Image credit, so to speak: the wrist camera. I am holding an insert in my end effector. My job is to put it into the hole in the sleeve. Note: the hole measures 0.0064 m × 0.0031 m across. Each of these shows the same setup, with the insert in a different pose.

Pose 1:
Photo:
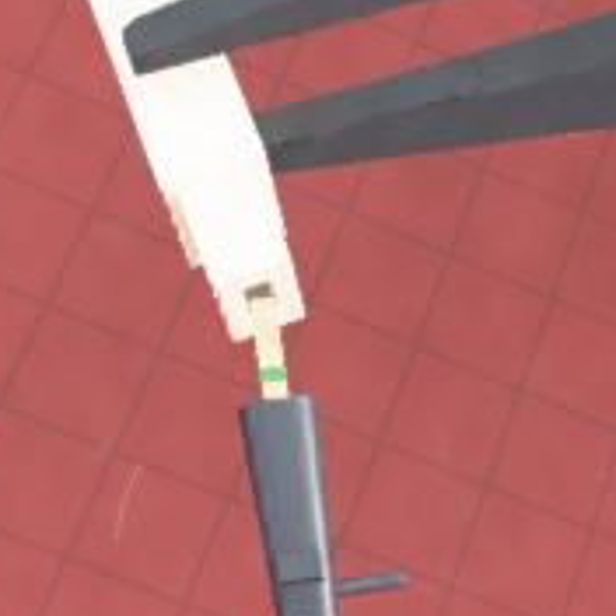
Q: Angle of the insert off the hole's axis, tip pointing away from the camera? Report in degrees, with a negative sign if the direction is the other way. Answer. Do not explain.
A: -10

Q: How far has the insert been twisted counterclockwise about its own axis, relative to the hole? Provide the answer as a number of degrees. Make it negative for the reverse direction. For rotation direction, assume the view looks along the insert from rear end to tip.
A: -3

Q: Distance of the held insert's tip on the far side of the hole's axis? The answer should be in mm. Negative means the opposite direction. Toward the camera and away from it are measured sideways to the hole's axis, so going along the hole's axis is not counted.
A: -4

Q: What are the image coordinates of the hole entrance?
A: [261, 302]

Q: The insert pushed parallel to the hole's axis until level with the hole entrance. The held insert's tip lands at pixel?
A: [253, 282]

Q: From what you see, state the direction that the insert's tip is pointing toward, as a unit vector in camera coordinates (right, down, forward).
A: [-0.15, -0.98, 0.13]

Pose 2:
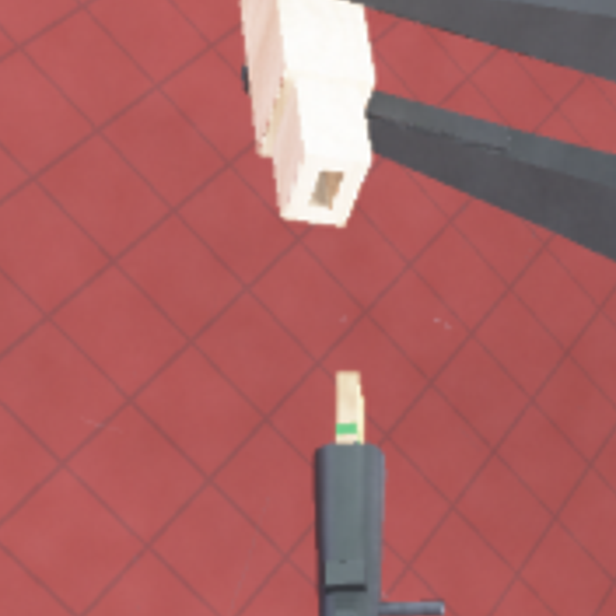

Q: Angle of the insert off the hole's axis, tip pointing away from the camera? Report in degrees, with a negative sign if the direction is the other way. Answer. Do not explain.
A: 3

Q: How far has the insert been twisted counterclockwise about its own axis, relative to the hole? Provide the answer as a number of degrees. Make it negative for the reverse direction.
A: 22

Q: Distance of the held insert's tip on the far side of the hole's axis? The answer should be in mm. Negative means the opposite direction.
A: 1

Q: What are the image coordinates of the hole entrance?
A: [325, 190]

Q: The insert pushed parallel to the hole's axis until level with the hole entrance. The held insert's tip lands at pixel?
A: [323, 198]

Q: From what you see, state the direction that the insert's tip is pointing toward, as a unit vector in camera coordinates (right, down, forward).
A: [-0.01, -0.88, 0.47]
